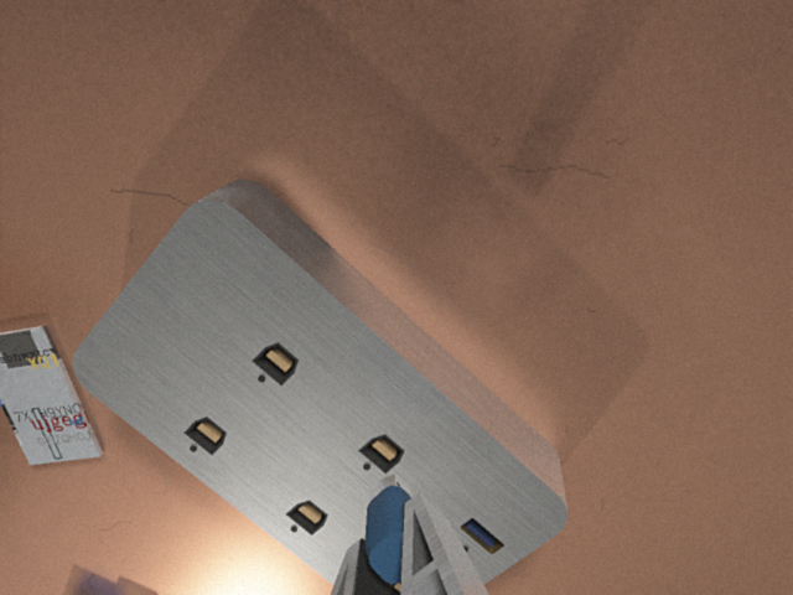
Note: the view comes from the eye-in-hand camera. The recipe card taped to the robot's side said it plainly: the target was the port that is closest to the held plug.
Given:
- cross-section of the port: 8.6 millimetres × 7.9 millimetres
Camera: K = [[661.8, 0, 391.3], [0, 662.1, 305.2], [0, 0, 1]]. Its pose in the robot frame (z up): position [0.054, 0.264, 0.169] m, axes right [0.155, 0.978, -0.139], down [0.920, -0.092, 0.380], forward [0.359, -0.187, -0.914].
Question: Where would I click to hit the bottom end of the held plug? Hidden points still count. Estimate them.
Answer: (391, 491)
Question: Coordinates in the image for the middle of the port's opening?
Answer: (383, 452)
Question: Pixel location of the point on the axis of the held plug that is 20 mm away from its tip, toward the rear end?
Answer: (393, 523)
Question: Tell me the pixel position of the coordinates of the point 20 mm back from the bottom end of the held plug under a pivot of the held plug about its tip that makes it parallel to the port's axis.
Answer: (379, 550)
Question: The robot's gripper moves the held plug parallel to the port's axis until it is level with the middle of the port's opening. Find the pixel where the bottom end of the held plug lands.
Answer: (399, 457)
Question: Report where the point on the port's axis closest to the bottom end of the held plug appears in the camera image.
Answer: (374, 486)
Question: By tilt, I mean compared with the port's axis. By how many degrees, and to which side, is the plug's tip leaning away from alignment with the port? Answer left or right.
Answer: 5 degrees, left
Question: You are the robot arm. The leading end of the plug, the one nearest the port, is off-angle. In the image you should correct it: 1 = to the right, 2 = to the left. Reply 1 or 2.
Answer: 1
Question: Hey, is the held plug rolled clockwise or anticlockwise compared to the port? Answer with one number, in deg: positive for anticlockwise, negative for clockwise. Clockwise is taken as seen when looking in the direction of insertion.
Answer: -4
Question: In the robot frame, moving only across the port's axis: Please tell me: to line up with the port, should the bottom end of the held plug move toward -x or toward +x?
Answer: -x
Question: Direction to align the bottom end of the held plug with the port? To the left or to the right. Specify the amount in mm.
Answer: 4.4 mm left
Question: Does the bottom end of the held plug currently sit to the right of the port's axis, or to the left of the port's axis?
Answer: right
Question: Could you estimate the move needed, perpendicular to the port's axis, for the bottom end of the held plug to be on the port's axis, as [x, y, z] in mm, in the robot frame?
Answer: [-1.7, -4.1, 0.0]
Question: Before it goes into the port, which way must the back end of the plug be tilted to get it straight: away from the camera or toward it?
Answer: The back end must be tilted 20° away from the camera.
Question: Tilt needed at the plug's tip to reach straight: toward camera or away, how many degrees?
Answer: Toward, 20°
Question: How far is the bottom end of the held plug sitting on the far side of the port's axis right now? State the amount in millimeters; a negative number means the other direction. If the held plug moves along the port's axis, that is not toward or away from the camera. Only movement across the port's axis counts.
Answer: 0.2
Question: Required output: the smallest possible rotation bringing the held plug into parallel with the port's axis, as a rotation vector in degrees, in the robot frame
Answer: [11, 17, 0]
